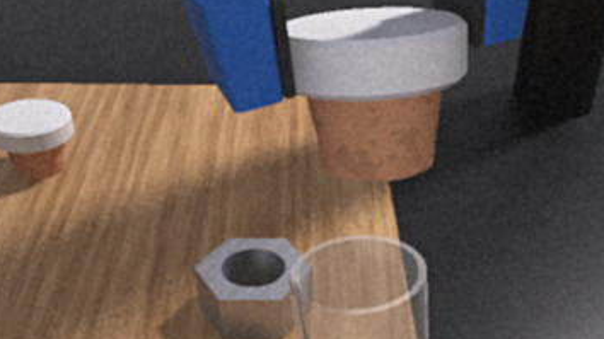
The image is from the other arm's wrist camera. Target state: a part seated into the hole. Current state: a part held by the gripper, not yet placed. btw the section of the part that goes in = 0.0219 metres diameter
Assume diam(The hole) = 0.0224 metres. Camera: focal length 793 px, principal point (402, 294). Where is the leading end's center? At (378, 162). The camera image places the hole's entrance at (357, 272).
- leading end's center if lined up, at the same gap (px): (349, 176)
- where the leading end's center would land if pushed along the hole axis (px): (384, 257)
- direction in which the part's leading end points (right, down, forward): [0.05, 0.88, 0.47]
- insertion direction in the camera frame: [0.04, 0.81, 0.59]

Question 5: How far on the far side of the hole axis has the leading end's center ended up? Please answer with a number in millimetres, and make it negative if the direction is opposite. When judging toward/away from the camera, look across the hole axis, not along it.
+4.3

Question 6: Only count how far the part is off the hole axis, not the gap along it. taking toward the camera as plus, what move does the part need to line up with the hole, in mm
+4.3 mm

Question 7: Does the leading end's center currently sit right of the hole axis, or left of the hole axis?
right

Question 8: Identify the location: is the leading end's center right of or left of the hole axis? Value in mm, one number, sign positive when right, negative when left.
+5.0

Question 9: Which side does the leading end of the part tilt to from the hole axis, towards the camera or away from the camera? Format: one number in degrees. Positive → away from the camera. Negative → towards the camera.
-8

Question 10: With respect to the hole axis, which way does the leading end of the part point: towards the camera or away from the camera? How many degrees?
8° towards
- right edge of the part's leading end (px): (432, 159)
